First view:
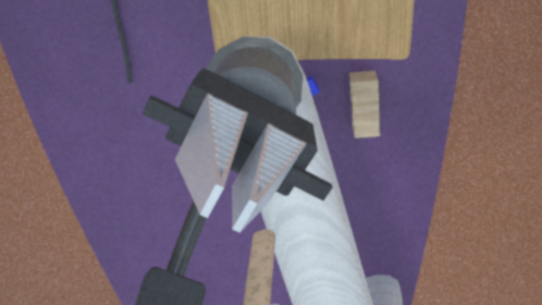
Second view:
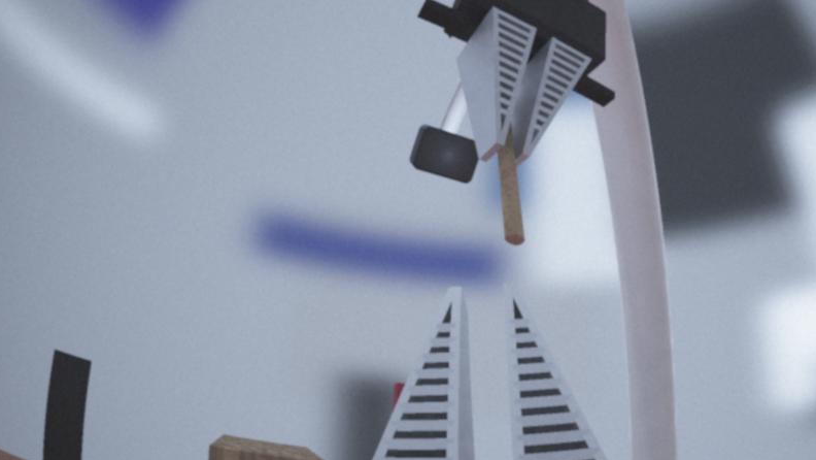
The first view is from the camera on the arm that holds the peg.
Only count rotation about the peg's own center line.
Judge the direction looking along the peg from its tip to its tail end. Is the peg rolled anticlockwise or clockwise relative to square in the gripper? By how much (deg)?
clockwise, 17.0°
